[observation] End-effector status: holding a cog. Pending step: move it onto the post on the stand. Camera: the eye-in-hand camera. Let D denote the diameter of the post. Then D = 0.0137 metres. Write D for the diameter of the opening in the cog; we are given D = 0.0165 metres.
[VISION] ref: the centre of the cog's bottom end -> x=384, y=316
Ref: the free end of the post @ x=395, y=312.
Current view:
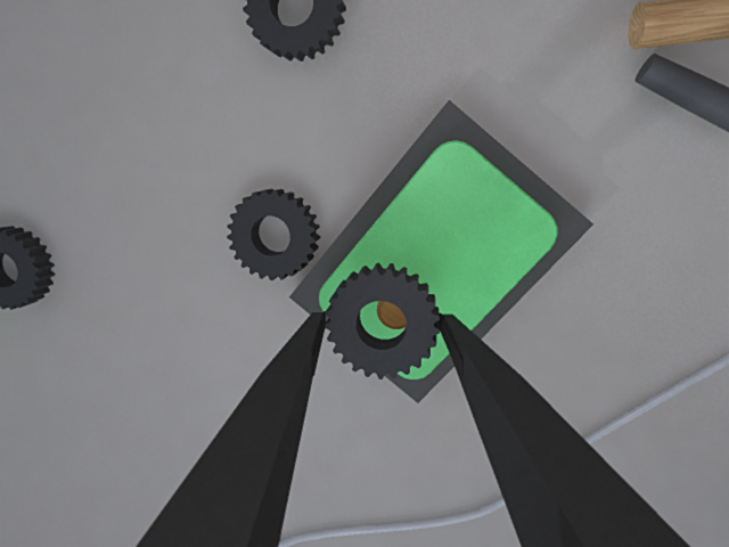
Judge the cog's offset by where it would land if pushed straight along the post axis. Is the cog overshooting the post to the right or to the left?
left

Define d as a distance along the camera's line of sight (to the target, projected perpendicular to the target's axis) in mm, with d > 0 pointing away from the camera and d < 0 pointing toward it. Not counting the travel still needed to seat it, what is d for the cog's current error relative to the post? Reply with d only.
2

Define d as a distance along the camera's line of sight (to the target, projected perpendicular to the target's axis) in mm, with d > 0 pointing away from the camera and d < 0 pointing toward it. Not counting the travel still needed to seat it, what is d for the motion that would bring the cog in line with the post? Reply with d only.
-2

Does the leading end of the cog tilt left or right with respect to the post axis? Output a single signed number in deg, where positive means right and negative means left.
0.0

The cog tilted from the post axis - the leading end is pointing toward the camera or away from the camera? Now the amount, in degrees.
0.0°
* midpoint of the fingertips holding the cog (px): x=382, y=319
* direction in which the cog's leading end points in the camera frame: [0.13, -0.22, 0.97]
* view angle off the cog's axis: 18.8°
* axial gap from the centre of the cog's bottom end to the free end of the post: 2 mm
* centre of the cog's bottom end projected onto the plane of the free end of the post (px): x=384, y=314
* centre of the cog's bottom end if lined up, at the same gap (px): x=395, y=313
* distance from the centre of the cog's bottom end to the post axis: 4 mm
